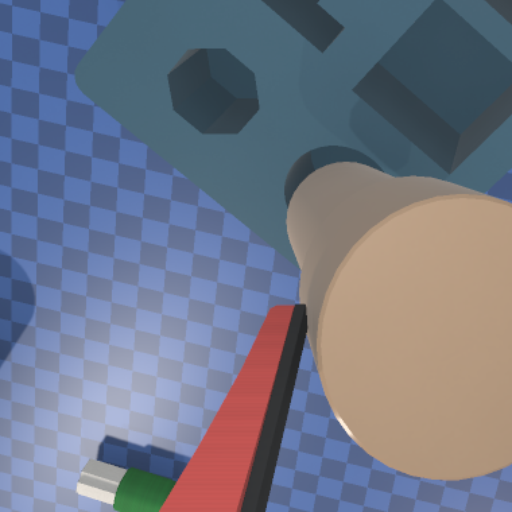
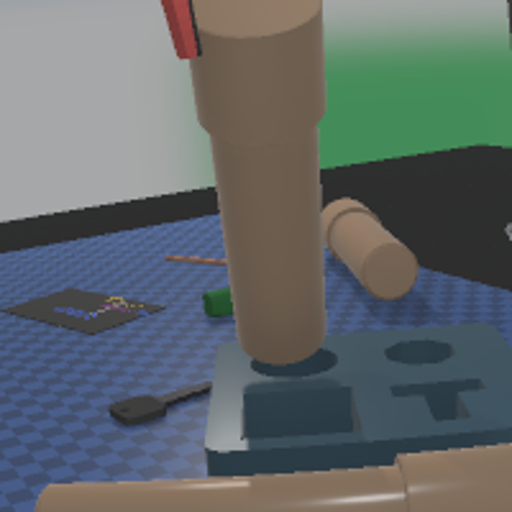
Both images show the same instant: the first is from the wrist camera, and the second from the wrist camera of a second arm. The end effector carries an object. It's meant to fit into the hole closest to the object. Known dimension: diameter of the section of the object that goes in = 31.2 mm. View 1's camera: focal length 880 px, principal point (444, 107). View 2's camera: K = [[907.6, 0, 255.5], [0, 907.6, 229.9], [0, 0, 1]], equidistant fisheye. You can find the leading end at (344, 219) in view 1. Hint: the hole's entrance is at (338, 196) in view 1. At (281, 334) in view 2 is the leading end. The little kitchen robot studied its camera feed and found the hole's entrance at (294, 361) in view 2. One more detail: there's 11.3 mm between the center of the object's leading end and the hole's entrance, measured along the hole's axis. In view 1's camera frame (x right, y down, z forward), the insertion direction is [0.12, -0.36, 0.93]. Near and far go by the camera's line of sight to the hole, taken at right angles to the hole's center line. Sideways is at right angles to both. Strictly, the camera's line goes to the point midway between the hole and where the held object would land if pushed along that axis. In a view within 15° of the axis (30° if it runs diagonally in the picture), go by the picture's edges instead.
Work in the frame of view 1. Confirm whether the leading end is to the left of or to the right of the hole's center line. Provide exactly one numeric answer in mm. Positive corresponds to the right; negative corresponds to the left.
4.2
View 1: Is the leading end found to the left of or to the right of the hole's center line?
Right
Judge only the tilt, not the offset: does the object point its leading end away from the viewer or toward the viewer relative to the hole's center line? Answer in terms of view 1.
Away
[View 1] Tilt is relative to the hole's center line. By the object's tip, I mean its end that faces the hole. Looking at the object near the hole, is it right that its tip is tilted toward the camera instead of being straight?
No
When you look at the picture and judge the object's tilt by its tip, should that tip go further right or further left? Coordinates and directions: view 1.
The tip should go further right.
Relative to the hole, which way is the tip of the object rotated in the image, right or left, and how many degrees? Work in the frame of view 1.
Left, 9 degrees
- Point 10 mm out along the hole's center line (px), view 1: (330, 213)
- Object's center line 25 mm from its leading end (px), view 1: (356, 231)
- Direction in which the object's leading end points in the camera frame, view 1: [-0.23, 0.00, 0.97]
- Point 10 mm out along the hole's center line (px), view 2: (292, 334)
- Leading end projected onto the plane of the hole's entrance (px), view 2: (284, 364)
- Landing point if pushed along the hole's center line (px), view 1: (353, 200)
